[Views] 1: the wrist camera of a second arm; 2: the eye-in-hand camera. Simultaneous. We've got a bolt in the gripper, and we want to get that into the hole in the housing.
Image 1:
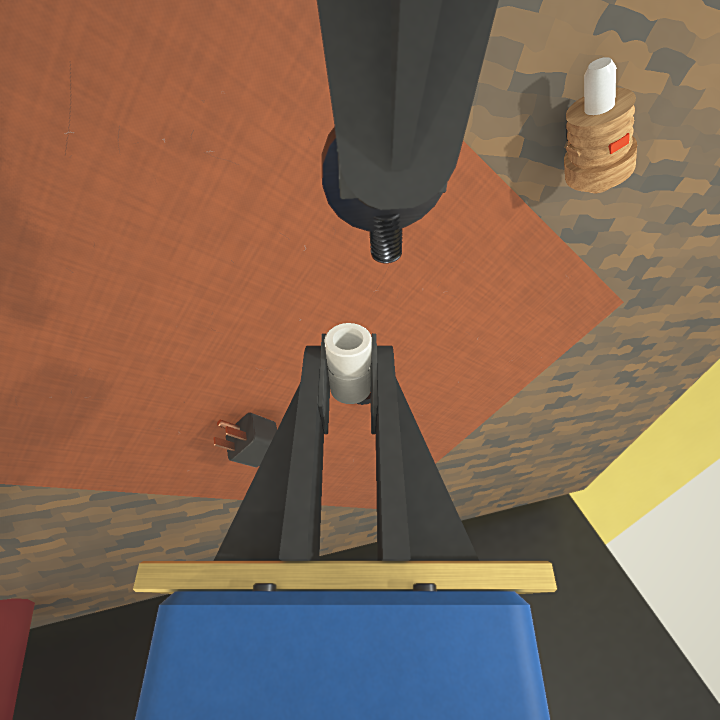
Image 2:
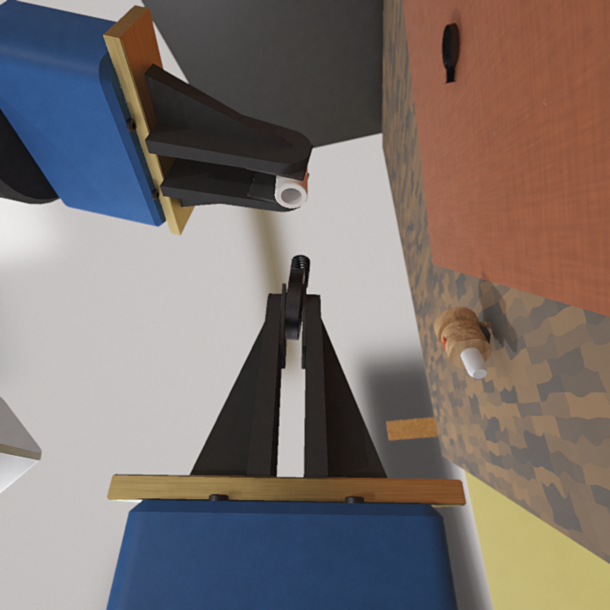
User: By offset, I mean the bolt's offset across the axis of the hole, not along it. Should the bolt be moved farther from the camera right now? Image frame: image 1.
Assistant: No
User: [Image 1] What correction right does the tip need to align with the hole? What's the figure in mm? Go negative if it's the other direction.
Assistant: -10.4
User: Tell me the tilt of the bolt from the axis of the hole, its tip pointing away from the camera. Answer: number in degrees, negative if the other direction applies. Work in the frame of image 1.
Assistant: 5
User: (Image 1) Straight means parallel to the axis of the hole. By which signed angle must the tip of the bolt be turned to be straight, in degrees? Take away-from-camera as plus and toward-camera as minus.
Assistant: -5°
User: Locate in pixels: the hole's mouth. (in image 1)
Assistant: (348, 338)
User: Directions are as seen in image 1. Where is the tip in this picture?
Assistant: (386, 253)
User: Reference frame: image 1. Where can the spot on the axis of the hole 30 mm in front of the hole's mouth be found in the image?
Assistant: (343, 249)
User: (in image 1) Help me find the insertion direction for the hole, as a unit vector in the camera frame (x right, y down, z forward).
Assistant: [0.02, 0.65, 0.76]
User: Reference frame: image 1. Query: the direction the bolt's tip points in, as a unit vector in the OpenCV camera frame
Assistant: [0.07, 0.59, 0.81]
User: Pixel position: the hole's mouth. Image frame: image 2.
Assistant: (291, 196)
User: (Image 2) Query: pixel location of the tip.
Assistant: (301, 260)
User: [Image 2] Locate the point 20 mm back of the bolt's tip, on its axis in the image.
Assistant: (296, 301)
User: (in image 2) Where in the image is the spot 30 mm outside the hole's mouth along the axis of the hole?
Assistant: (288, 253)
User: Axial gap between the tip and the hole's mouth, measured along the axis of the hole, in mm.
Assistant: 24.8 mm
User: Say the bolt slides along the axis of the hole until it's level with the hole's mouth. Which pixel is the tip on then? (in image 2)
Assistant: (302, 215)
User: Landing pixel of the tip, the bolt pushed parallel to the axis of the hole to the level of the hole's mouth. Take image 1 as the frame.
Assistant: (383, 324)
